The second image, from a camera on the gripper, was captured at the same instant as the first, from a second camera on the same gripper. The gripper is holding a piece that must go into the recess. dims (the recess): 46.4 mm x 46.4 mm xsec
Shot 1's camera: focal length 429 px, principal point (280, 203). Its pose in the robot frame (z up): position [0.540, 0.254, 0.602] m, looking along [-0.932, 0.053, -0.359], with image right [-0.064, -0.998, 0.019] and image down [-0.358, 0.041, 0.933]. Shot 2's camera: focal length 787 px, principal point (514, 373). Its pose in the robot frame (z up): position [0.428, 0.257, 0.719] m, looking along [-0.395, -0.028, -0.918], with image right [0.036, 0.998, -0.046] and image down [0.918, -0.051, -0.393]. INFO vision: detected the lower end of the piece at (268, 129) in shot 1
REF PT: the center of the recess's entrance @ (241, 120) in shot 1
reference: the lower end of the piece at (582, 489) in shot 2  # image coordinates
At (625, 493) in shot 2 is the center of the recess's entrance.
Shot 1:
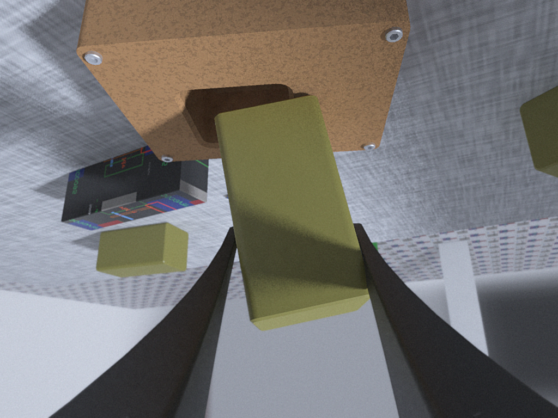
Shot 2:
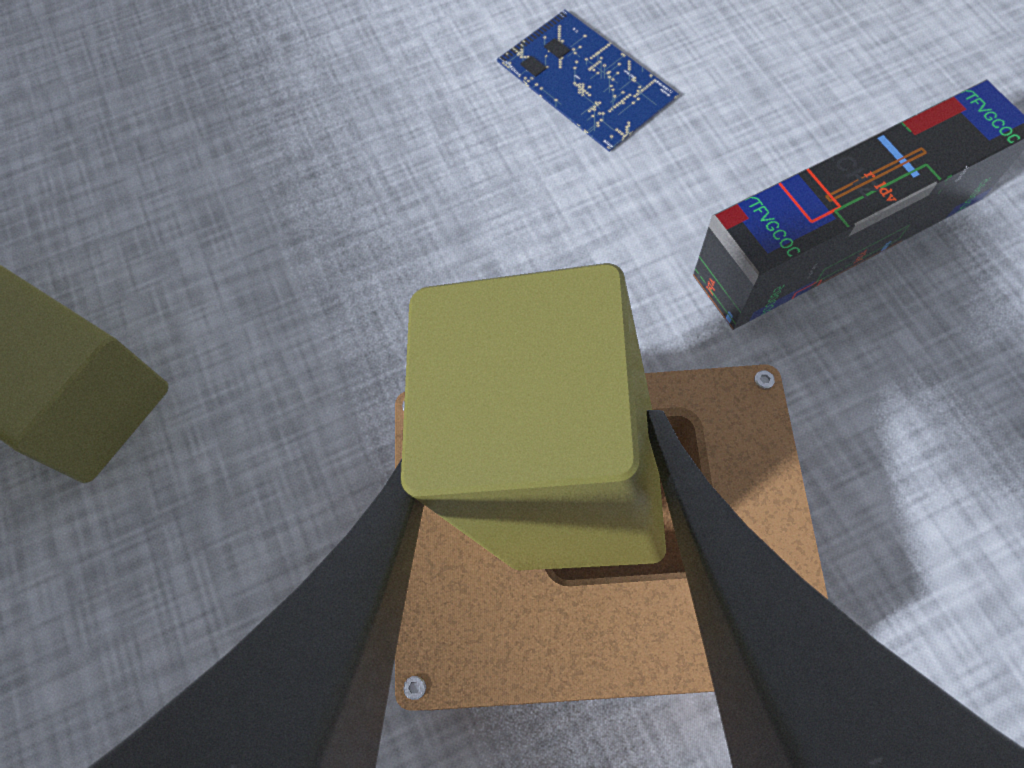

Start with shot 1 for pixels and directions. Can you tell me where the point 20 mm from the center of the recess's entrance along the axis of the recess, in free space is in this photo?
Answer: (240, 158)

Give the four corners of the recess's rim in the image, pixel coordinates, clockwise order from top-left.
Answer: (176, 93), (287, 85), (294, 141), (204, 147)

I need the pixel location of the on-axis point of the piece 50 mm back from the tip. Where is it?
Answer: (292, 232)

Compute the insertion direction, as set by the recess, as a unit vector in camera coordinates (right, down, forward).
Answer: [-0.02, -0.93, 0.36]

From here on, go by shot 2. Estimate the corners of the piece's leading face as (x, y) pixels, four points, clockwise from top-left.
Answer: (509, 425), (650, 412), (663, 559), (510, 568)

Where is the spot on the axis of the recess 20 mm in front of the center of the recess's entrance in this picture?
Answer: (631, 474)

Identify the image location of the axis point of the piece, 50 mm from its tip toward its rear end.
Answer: (548, 432)

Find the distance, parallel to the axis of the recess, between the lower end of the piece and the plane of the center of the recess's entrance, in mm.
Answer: 5.9 mm

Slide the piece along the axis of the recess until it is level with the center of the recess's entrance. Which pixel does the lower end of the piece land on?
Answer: (581, 494)

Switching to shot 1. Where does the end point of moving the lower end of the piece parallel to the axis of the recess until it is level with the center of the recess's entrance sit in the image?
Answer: (268, 118)

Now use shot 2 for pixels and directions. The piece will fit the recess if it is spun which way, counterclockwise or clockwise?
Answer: counterclockwise

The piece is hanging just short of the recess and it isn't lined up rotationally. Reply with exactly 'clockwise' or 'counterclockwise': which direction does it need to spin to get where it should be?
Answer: counterclockwise

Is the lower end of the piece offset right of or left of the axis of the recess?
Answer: left

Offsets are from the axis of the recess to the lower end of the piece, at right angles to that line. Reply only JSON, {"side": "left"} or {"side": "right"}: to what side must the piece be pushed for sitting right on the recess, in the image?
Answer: {"side": "right"}

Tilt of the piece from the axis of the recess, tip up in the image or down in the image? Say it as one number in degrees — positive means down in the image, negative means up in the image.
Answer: +0.3

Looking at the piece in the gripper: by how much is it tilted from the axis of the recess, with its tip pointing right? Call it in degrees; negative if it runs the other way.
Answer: +10.6

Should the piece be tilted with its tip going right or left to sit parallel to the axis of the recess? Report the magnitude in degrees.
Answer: left, 10.6°

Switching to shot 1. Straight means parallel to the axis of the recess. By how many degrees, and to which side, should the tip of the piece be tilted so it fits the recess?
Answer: 10.5° to the right
